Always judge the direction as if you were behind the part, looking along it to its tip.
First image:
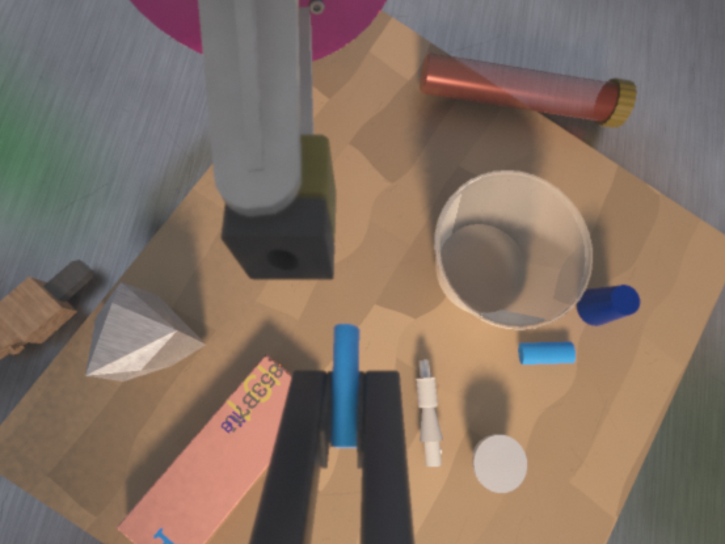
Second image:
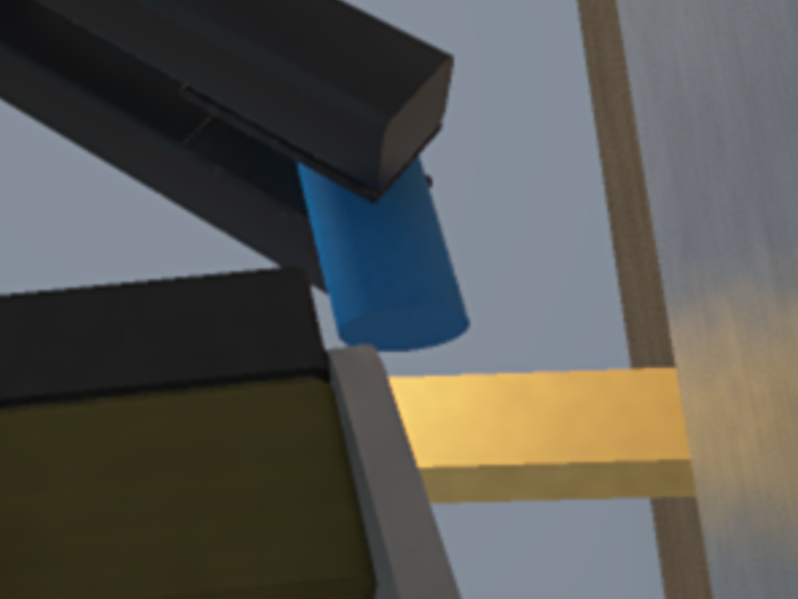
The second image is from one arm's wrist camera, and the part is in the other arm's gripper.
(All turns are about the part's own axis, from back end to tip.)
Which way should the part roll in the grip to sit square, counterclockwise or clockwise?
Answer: clockwise
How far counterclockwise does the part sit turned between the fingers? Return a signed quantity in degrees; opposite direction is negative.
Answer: 6
